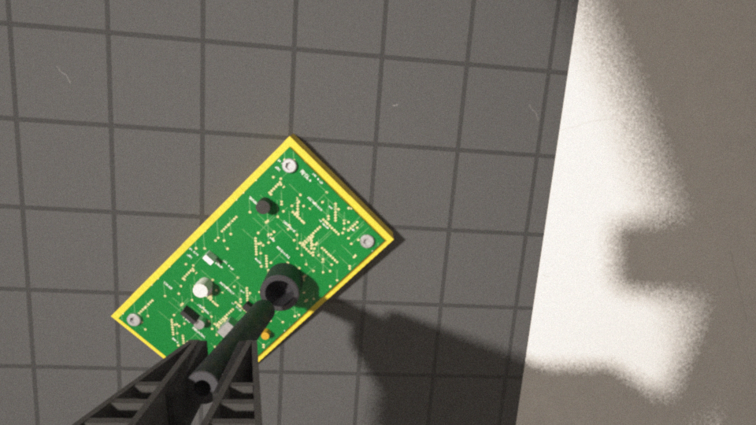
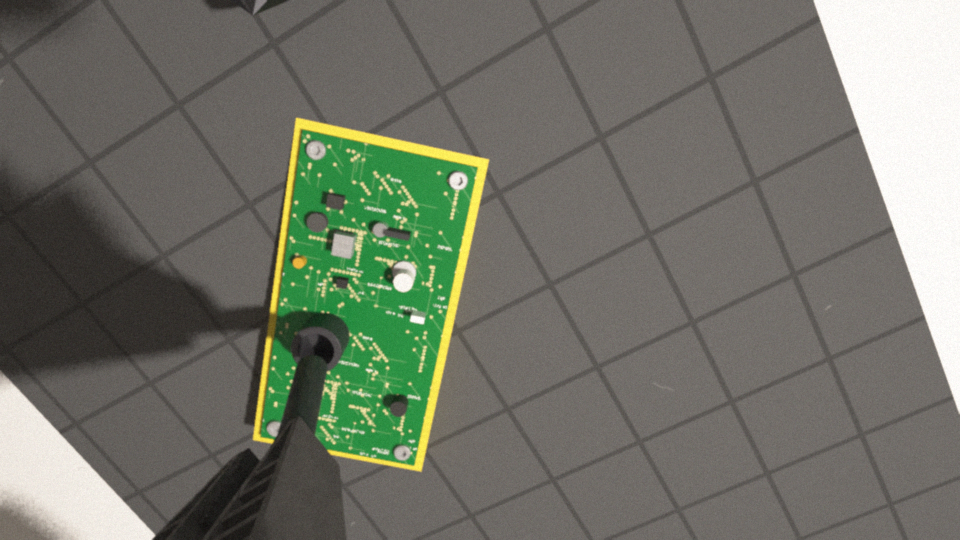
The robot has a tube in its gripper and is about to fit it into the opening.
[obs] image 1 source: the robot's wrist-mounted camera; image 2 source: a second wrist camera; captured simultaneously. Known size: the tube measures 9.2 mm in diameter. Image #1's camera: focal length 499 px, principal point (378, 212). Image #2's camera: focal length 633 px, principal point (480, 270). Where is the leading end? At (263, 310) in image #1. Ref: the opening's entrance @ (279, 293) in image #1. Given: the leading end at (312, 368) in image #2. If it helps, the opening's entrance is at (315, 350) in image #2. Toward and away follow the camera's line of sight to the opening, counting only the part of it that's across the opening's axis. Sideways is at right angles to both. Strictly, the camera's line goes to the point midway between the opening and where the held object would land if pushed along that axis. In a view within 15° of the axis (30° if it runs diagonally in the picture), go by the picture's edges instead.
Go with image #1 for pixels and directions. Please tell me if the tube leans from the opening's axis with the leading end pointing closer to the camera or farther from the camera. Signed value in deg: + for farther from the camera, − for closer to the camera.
8
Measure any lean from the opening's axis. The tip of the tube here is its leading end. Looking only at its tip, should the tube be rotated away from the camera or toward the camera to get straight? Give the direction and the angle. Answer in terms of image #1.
Toward the camera, 8°
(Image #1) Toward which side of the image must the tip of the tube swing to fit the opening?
Left
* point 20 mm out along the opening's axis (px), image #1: (270, 316)
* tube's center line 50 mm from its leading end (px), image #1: (220, 364)
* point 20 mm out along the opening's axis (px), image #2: (299, 377)
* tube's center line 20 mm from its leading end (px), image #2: (303, 406)
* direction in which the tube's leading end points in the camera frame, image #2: [-0.12, -0.37, 0.92]
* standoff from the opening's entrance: 16.8 mm
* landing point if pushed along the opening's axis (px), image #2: (325, 347)
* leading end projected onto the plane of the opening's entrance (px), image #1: (271, 292)
